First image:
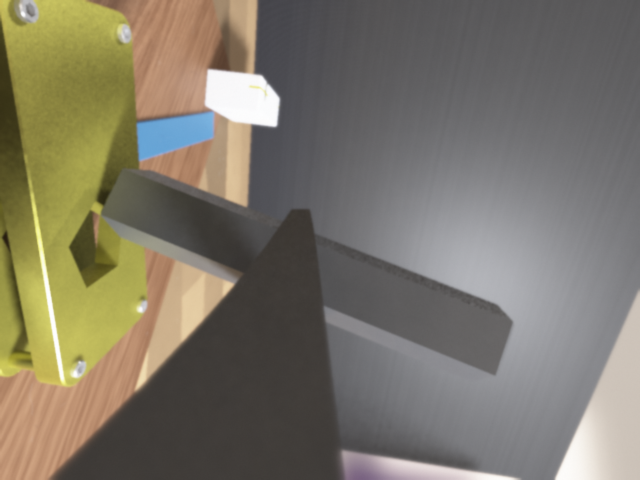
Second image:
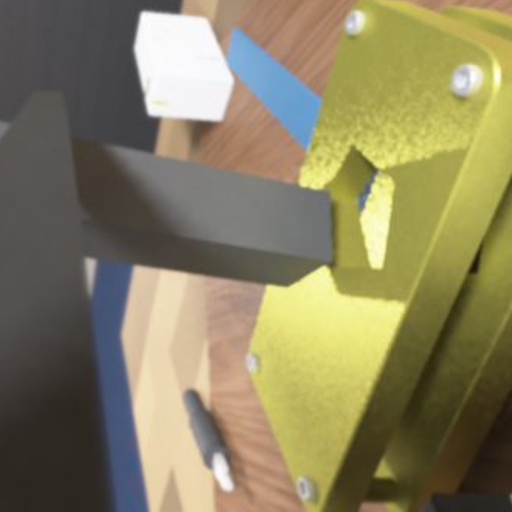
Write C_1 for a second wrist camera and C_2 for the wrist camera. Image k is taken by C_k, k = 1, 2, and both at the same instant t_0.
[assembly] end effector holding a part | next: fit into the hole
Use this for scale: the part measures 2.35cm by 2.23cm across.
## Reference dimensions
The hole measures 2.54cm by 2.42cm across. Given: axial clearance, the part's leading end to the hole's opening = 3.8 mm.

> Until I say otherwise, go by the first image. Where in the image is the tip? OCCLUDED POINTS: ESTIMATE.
x=127, y=199

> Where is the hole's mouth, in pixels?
x=99, y=244

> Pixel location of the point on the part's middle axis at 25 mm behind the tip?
x=199, y=228

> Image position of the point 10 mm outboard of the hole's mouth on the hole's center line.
x=132, y=248

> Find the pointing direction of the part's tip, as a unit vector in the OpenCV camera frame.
[-0.93, -0.36, 0.10]

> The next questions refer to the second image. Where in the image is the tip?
x=301, y=233

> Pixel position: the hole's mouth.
x=355, y=211

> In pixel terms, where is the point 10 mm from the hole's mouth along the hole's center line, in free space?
x=306, y=208

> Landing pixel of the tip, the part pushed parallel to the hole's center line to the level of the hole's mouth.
x=318, y=234

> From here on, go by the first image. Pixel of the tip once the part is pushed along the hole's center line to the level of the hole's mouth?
x=115, y=197

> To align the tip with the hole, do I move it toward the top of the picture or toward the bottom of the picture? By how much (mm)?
15 mm down

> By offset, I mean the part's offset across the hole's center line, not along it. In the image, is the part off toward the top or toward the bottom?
Top

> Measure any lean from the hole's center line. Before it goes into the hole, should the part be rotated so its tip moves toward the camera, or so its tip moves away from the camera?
It should be rotated so its tip moves toward the camera.

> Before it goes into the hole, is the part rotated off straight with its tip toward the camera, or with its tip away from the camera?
It's rotated with its tip away from the camera.

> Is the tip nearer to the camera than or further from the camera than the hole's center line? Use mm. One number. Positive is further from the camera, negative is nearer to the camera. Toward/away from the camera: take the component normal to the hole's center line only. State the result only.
4

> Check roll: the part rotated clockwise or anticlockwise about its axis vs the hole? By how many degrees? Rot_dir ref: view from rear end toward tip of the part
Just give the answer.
24° anticlockwise

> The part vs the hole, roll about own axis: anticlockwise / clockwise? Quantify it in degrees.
24° anticlockwise

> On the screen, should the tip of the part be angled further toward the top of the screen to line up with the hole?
No
